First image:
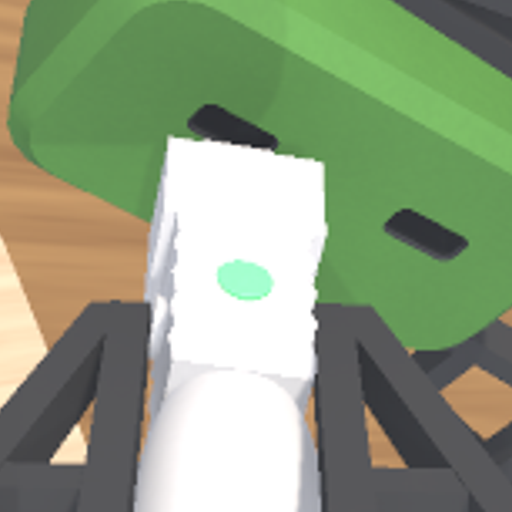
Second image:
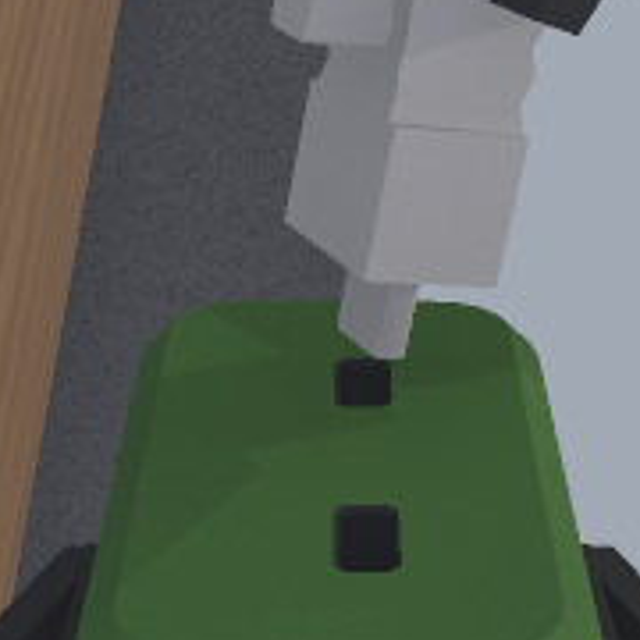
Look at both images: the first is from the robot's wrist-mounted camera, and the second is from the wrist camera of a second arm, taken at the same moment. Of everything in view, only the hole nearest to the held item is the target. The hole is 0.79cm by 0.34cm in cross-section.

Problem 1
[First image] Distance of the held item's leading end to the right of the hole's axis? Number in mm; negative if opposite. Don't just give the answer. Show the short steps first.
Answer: Tip at (235, 155), hole at (233, 133)
Gap along the axis ≈ 3.2 mm
Pushed straight in, it lands at (236, 131)
Its miss has a component of 3.2 px to the right
Scale that way ≈ 10.74 px/mm
Offset = 3.2 / 10.74 = 0.3 mm
=> 0.3
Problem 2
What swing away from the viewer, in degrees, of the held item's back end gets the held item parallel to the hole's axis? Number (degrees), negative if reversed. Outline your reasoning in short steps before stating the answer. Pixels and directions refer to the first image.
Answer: Tip at (235, 155)
30 mm back along its center line: (232, 369)
If it were straight, that would be at (222, 425)
The difference has a component of 49.5 px toward the viewer
At about 7.72 px/mm, that's 49.5 / 7.72 = 6.4 mm
Its back end leans asin(6.4 / 30) = 12° that way, so its tip points away from the viewer
=> 12
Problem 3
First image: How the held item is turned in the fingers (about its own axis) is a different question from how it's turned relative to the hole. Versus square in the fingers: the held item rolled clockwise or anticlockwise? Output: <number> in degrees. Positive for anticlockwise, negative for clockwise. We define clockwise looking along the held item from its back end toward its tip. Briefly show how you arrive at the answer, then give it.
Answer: Across its tip, its midline runs from (198, 149) to (272, 161)
Square in the fingers, that would run from (197, 155) to (273, 156)
So it's rolled about 10° clockwise
=> -10
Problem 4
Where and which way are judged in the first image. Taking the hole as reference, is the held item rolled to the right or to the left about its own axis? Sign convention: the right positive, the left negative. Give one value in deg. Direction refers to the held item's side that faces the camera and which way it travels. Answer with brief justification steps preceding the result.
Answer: Across its tip, its midline runs from (198, 149) to (272, 161)
Matched to the hole, that would run from (204, 136) to (266, 174)
So it's rolled about 25° to the left
=> -25
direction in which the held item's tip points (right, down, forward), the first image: [-0.01, -0.52, 0.85]
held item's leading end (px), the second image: (369, 342)
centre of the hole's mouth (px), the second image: (362, 382)
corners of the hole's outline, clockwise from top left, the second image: (339, 360), (384, 360), (387, 405), (339, 405)
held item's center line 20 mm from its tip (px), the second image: (424, 75)
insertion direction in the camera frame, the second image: [0.00, 0.92, 0.39]
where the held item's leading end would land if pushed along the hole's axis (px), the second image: (369, 382)
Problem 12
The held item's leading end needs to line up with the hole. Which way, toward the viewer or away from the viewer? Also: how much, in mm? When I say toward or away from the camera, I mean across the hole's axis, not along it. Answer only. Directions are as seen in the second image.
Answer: 0.0 mm
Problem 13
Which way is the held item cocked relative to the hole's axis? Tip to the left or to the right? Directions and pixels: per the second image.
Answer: left
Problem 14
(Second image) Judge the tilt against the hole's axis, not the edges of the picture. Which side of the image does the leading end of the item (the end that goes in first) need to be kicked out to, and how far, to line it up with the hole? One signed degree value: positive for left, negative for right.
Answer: -11°
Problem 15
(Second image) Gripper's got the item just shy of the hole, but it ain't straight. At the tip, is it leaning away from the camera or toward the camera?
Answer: Toward
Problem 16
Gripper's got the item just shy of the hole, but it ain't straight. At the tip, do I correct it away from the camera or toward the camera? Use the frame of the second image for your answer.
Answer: Away
